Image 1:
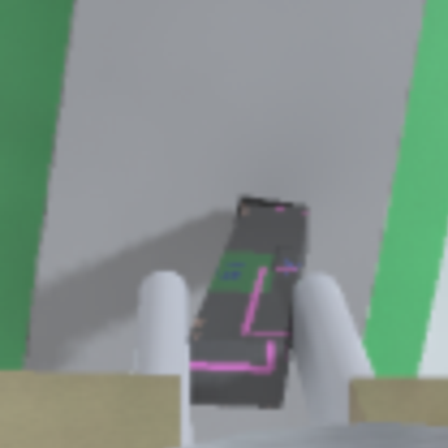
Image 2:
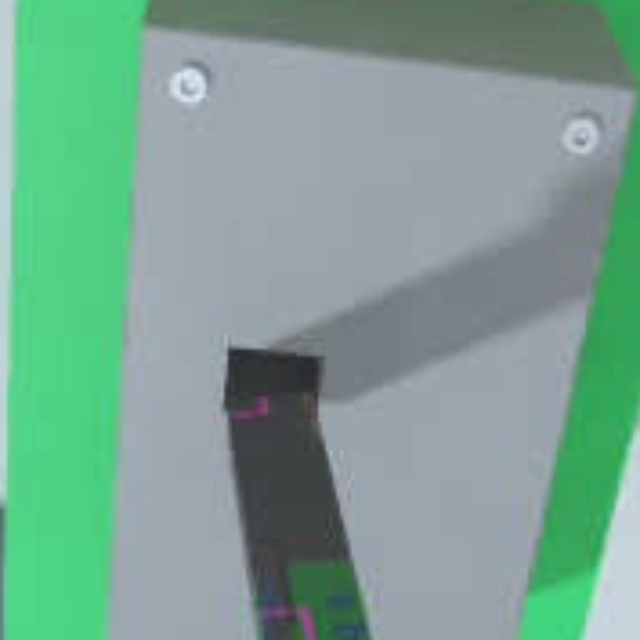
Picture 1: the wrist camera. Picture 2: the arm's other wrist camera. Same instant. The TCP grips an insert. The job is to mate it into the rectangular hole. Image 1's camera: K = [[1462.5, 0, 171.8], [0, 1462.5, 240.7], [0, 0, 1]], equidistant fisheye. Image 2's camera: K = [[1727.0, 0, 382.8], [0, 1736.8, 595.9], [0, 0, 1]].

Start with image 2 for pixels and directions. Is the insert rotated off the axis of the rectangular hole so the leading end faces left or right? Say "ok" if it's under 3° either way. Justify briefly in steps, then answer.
Leading end at (270, 423)
30 mm back along its center line: (298, 570)
If it were straight, that would be at (263, 566)
The difference has a component of 35.6 px right
At about 9.88 px/mm, that's 35.6 / 9.88 = 3.6 mm
Its back end leans asin(3.6 / 30) = 7° that way, so its leading end points left
=> left
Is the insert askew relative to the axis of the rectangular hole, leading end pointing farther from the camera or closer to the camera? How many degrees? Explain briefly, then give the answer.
Leading end at (270, 423)
30 mm back along its center line: (298, 570)
If it were straight, that would be at (263, 566)
The difference has a component of 2.8 px farther from the camera
At about 8.29 px/mm, that's 2.8 / 8.29 = 0.3 mm
Its back end leans asin(0.3 / 30) = 1° that way, so its leading end points closer to the camera
=> 1° closer
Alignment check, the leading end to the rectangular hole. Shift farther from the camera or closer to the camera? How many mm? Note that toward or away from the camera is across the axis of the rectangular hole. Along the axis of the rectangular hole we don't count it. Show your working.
Image 2: leading end at (270, 423), rectangular hole at (273, 383)
Image 1: leading end at (275, 229), rectangular hole at (270, 226)
Let g be the gap along the axis, d the offset away from image 2's camera, and s the offset to the right in image 2
s ≈ -0.1 mm
In image 2 it looks 4.6 mm out along the axis: 0.46 g + 0.89 d = 4.6
In image 1 it looks 0.5 mm out along the axis: 0.23 g - 0.91 d - 0.36 s = 0.5
Solving: g = 7.4 mm, d = 1.4 mm
=> 1.4 mm closer
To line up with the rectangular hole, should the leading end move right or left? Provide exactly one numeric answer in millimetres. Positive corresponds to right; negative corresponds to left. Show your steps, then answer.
Leading end at (270, 423), rectangular hole at (273, 383)
Gap along the axis ≈ 7.5 mm
Pushed straight in, it lands at (271, 393)
Its miss has a component of 0.9 px left
Scale that way ≈ 8.43 px/mm
Offset = 0.9 / 8.43 = 0.1 mm
=> 0.1
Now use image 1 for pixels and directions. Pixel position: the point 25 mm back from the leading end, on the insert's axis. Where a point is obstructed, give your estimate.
(265, 265)
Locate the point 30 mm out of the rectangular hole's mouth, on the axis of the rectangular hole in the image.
(283, 274)
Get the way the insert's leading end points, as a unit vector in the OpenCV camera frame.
[0.12, -0.20, 0.97]
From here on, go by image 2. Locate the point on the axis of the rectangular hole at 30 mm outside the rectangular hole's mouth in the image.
(266, 516)
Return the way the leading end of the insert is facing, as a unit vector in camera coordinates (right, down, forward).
[-0.15, -0.57, 0.81]
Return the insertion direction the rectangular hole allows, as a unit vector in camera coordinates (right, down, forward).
[-0.03, -0.56, 0.83]
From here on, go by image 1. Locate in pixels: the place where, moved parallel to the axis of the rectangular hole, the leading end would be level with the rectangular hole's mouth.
(272, 218)
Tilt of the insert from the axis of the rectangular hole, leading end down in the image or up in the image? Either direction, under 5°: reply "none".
none
